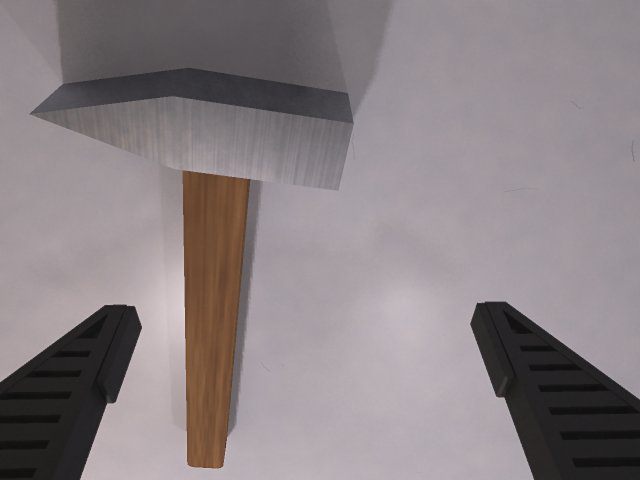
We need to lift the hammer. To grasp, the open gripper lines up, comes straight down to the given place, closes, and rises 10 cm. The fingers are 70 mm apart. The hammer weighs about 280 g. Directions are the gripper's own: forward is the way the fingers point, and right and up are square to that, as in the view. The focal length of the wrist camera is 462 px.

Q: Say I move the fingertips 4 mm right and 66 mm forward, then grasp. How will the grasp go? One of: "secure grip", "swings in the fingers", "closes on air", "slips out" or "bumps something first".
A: bumps something first

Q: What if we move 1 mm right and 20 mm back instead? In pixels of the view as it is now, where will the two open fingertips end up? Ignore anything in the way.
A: (111, 404) and (510, 399)
